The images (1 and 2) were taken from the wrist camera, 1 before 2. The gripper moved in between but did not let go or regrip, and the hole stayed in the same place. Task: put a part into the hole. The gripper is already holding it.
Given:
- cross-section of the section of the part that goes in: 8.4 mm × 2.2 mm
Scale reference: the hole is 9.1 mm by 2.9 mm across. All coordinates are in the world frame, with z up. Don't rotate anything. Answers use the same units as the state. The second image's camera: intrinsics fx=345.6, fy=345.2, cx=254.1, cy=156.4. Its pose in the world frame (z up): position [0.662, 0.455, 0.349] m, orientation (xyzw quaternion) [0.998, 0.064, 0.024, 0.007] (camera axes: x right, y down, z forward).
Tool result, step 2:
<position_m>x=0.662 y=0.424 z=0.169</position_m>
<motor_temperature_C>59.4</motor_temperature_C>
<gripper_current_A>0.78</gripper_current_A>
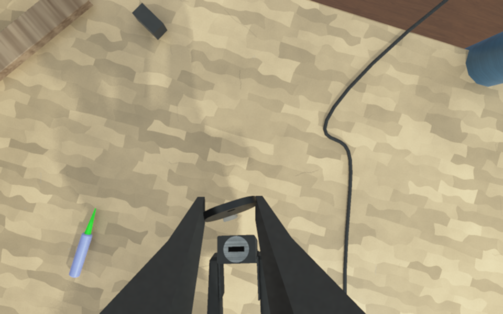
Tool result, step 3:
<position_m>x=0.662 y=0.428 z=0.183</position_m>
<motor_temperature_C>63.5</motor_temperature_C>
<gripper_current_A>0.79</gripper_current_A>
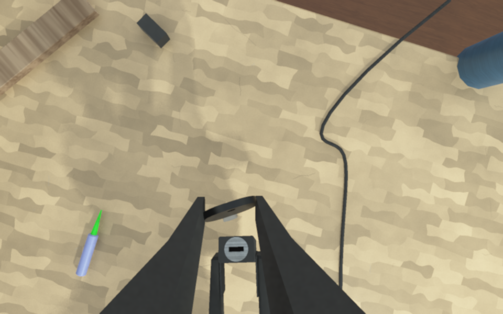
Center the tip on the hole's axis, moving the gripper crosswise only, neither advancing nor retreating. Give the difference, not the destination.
x=0.004 y=-0.015 z=0.005
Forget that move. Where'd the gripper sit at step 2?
x=0.662 y=0.424 z=0.169
